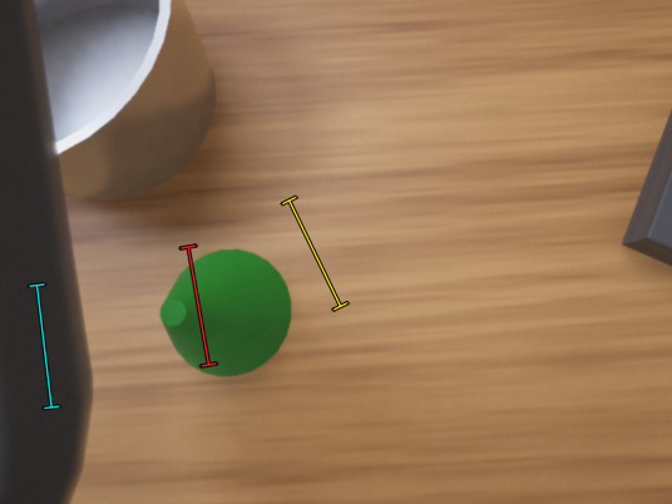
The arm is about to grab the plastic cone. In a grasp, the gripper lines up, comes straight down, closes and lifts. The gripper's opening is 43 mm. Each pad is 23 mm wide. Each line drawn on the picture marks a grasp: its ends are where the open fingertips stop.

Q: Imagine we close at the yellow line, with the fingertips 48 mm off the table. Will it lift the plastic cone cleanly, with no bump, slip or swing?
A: No
